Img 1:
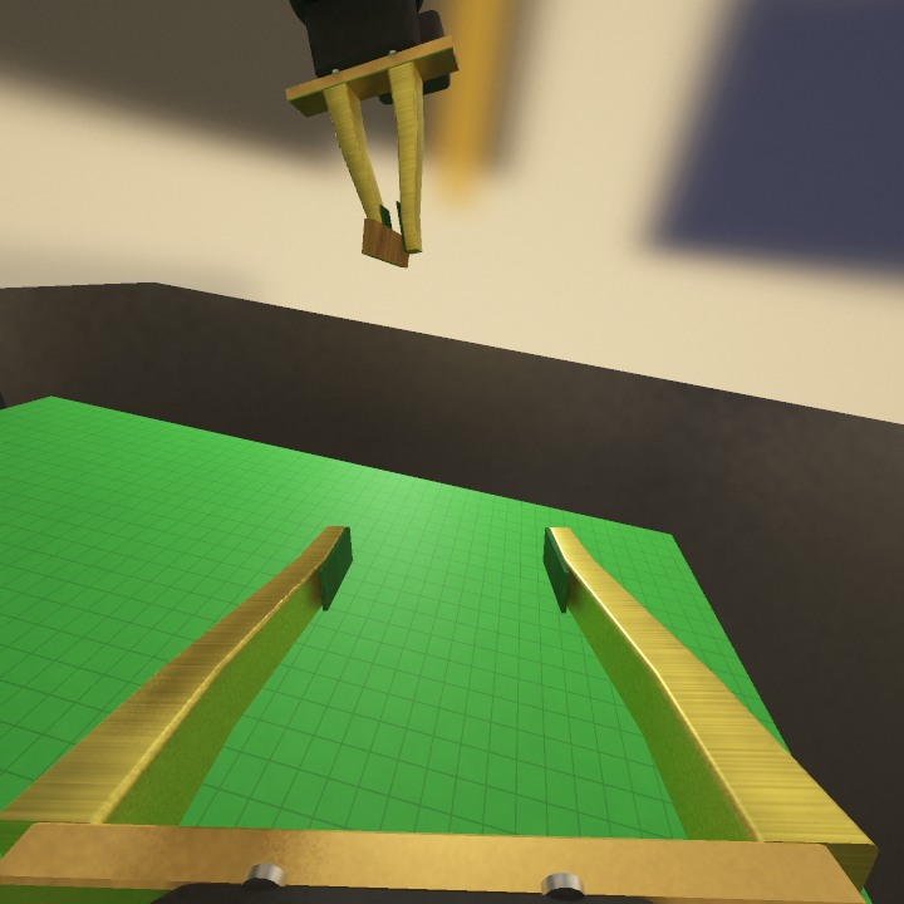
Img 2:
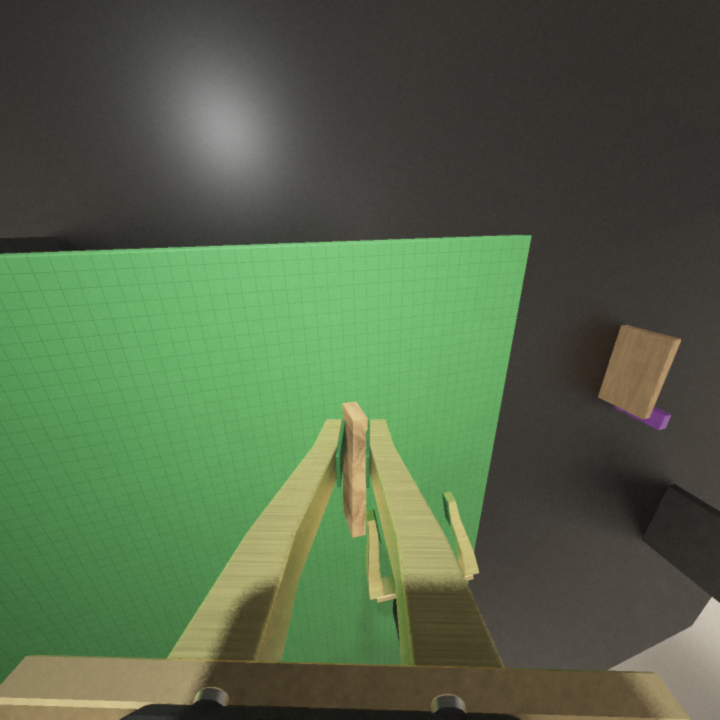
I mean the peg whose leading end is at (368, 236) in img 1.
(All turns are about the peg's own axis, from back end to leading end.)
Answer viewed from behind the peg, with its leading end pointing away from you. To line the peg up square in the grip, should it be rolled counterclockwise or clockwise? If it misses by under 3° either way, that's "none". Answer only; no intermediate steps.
clockwise
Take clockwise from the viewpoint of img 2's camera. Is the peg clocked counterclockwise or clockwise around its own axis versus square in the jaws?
counterclockwise
